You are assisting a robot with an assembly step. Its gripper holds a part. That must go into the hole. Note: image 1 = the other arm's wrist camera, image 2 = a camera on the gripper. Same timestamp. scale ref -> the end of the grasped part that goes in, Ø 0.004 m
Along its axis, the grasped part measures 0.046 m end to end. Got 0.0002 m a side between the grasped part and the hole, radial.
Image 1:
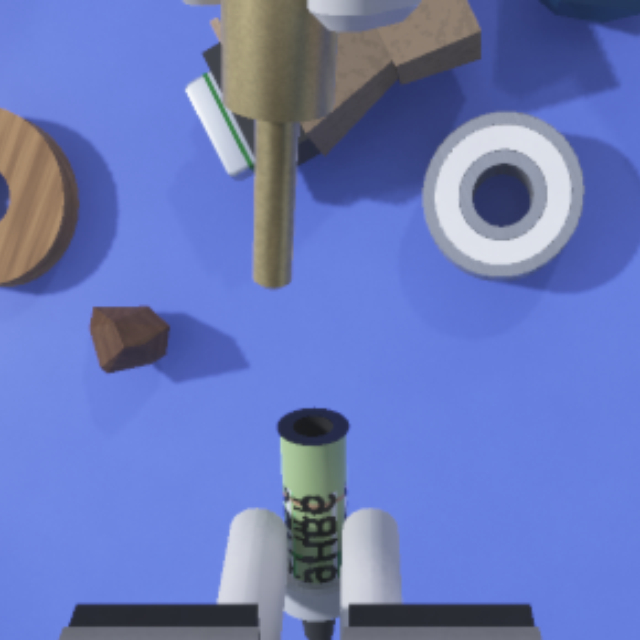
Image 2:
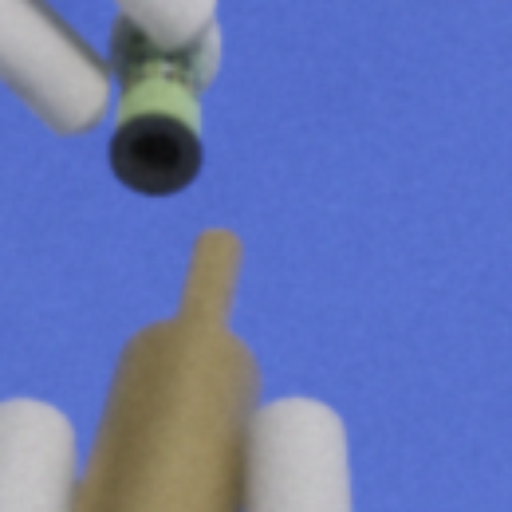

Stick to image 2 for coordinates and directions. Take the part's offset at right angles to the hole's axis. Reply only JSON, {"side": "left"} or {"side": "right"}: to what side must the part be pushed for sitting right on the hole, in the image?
{"side": "left"}
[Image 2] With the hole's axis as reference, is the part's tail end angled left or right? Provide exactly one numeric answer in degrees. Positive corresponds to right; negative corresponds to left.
-6
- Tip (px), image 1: (272, 283)
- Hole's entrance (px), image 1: (313, 426)
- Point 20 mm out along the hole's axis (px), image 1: (307, 247)
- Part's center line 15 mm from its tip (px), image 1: (276, 135)
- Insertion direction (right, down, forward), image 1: [0.00, 0.81, 0.59]
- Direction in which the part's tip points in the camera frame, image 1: [-0.08, 0.76, 0.64]
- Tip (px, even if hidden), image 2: (219, 246)
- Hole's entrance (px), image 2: (155, 154)
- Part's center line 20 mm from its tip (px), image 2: (184, 397)
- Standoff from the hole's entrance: 14.8 mm
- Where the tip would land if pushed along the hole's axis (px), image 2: (220, 156)
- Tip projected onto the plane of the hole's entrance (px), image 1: (278, 409)
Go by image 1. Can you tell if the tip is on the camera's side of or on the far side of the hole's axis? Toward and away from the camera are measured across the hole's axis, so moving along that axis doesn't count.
Far side
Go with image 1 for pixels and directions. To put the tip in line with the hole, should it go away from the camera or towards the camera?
Towards
